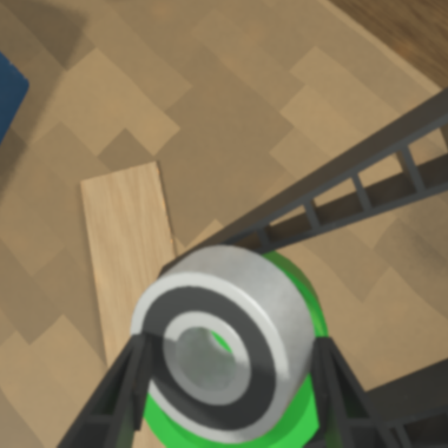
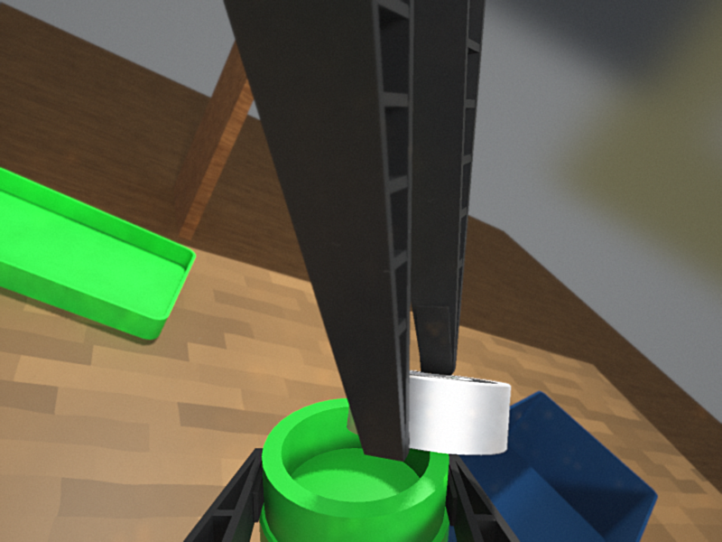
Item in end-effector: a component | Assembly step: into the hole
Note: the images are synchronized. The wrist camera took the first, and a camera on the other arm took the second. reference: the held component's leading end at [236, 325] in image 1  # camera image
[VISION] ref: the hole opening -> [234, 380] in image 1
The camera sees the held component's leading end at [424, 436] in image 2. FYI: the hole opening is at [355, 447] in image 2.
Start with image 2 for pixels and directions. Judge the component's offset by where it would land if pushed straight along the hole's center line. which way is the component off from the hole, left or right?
right

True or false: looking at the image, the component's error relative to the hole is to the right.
True

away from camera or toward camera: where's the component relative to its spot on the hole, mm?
toward camera, 6 mm

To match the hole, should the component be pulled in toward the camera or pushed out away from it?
Pushed out

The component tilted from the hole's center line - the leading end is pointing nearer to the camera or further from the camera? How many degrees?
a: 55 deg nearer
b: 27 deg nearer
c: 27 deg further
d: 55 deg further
b

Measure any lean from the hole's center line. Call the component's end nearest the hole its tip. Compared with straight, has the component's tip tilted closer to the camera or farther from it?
Closer to the camera.

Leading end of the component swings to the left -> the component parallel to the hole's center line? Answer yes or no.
no
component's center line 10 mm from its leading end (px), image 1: [215, 347]
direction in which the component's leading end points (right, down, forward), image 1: [0.43, -0.17, 0.89]
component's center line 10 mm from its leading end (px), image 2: [428, 394]
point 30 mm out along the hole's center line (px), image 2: [357, 344]
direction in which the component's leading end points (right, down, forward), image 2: [-0.11, 0.98, -0.15]
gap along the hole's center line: 9 mm
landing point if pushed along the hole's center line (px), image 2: [422, 468]
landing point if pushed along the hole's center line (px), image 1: [236, 308]

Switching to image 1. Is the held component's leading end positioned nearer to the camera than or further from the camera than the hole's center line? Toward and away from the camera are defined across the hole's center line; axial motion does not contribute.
nearer

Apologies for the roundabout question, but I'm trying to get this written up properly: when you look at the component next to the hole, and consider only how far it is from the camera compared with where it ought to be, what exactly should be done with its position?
Move it farther from the camera
